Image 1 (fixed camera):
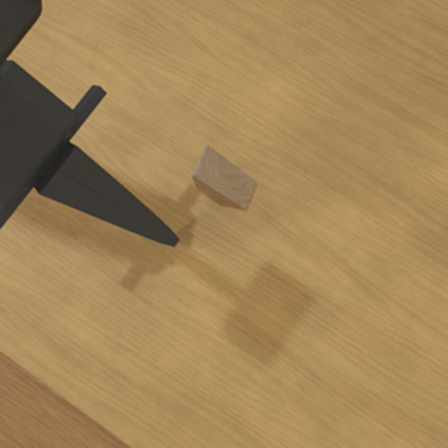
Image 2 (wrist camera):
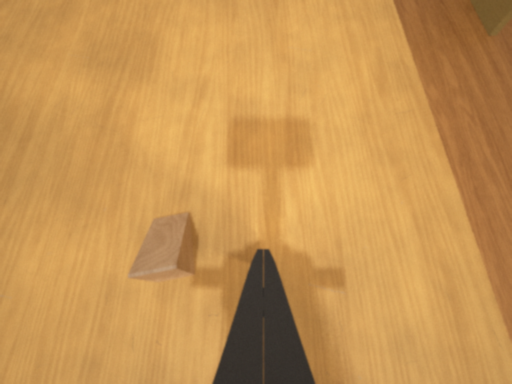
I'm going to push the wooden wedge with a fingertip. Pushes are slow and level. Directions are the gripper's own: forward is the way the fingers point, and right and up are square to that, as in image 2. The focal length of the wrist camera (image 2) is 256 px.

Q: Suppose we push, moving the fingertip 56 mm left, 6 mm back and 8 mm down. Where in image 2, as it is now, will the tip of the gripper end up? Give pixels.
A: (181, 273)

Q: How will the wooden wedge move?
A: It slides, and turns clockwise by about 25° (seen from above).

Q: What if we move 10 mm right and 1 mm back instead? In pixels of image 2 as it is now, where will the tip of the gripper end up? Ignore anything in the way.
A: (277, 259)

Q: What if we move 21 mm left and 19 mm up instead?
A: (232, 233)
